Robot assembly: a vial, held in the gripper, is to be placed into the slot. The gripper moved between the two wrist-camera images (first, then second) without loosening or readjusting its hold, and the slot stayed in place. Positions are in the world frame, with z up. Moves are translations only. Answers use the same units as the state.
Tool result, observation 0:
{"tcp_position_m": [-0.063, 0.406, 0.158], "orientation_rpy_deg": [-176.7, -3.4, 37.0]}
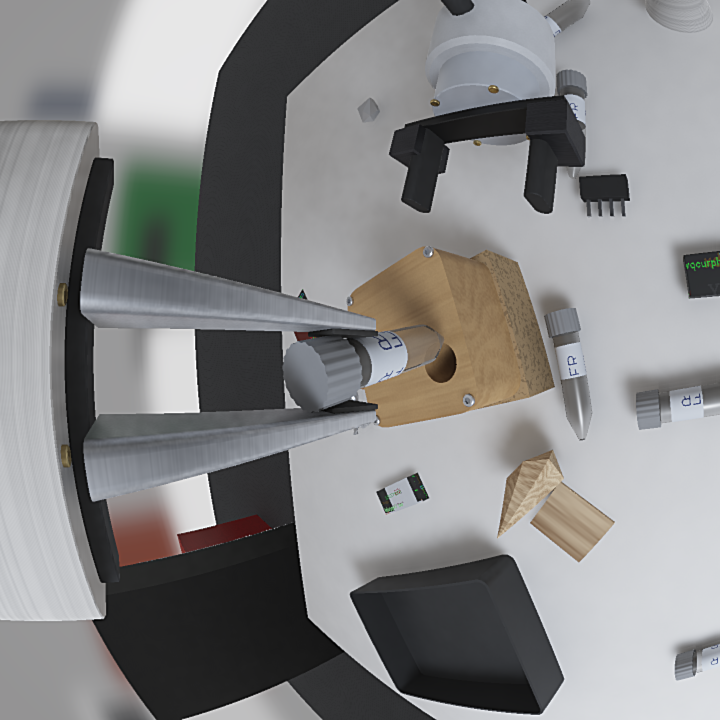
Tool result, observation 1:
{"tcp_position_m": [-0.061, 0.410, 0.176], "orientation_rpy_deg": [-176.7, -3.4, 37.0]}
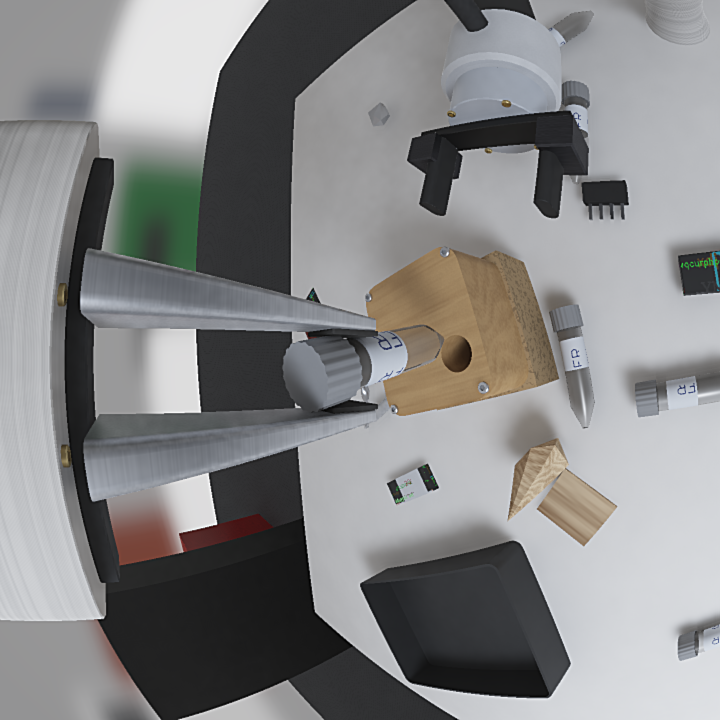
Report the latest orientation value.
[-176.7, -3.4, 37.0]
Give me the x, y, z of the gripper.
[-0.061, 0.410, 0.176]
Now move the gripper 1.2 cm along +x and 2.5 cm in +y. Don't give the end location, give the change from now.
[0.012, 0.025, 0.000]
